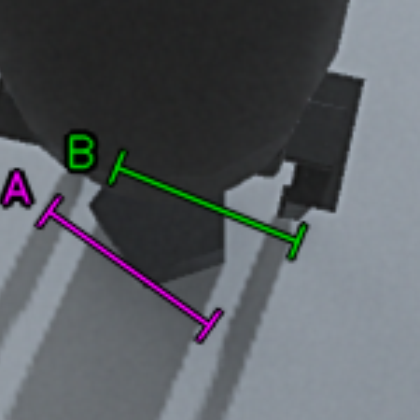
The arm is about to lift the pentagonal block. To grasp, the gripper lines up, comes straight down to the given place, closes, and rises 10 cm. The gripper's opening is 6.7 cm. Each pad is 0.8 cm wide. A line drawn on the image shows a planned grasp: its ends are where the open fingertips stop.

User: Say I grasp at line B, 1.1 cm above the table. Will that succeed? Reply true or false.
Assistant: true
